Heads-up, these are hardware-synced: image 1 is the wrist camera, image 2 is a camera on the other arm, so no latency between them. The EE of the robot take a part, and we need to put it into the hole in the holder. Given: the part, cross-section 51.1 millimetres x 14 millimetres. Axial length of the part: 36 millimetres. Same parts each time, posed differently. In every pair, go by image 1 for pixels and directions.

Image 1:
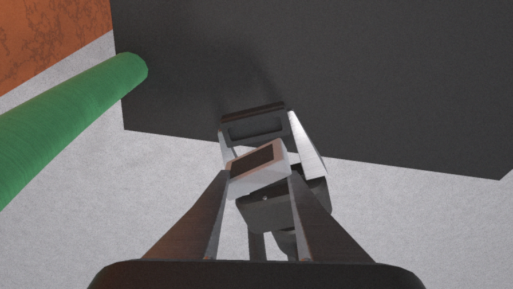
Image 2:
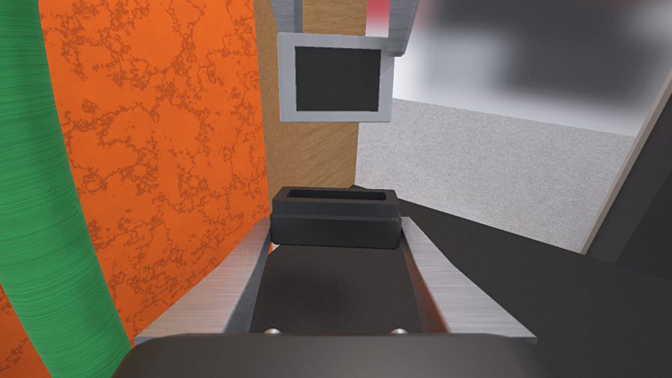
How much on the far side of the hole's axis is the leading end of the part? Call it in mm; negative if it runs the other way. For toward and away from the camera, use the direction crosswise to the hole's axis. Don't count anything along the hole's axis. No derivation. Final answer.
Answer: 9

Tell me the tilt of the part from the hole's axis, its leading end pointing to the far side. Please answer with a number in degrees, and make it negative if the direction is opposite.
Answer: 0

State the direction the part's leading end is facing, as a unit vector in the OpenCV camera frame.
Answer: [0.01, -0.43, 0.90]

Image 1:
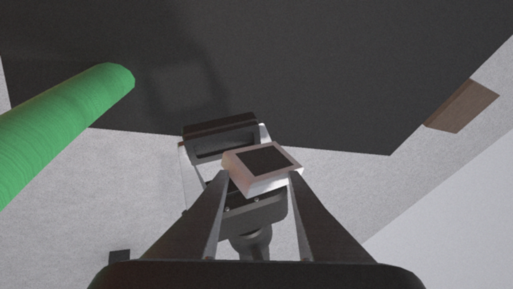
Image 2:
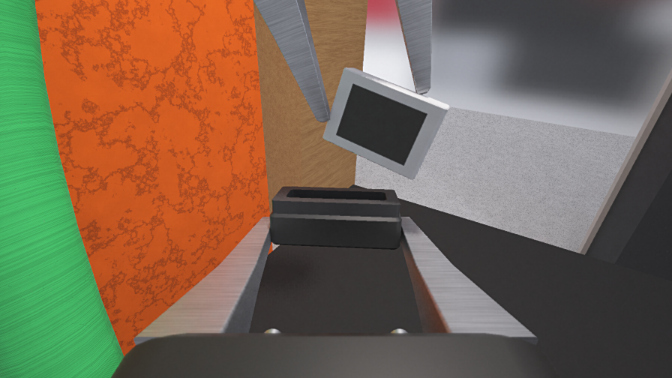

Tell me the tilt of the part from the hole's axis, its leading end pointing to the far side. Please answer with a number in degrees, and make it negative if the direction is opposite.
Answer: -13

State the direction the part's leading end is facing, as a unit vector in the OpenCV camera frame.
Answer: [-0.56, -0.57, 0.60]

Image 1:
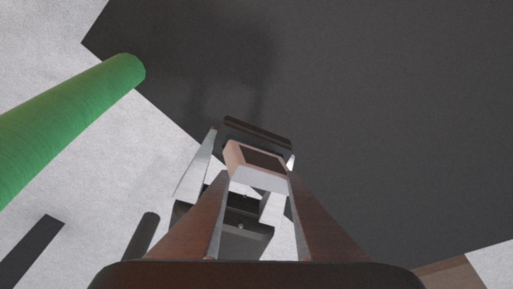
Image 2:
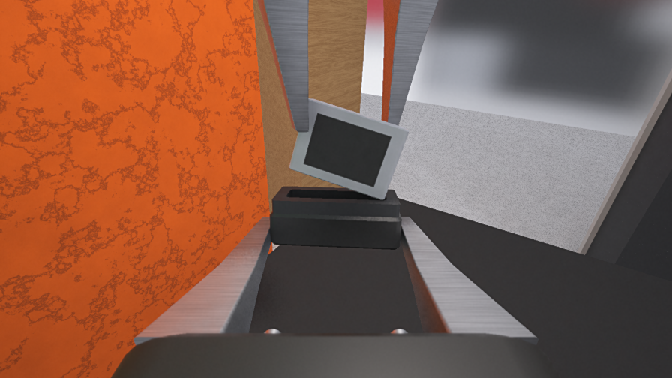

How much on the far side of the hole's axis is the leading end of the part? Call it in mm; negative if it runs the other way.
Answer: 0

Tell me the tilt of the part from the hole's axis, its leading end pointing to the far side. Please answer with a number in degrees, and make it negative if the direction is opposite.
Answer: -6

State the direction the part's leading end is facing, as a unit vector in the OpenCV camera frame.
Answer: [-0.26, -0.48, 0.84]

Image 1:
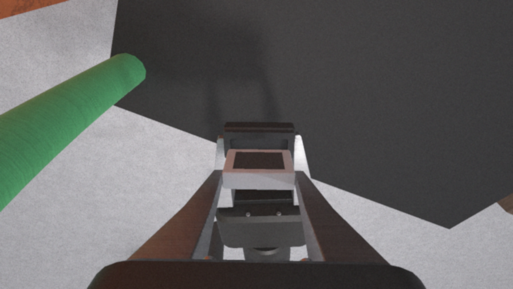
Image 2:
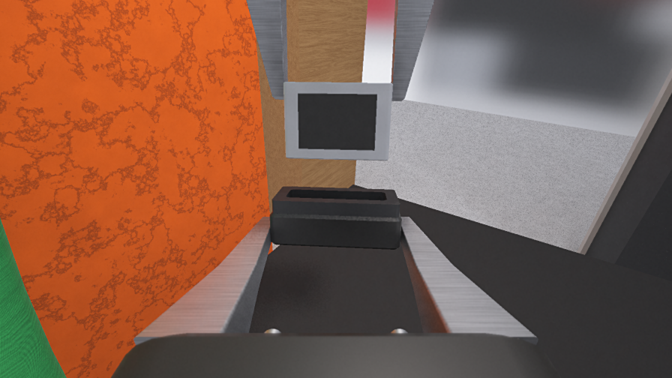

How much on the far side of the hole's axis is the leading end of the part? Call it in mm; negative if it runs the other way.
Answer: 0

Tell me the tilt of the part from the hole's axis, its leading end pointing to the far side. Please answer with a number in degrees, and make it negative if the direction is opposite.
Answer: 0

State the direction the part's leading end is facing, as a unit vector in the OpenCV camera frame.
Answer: [0.01, -0.43, 0.90]
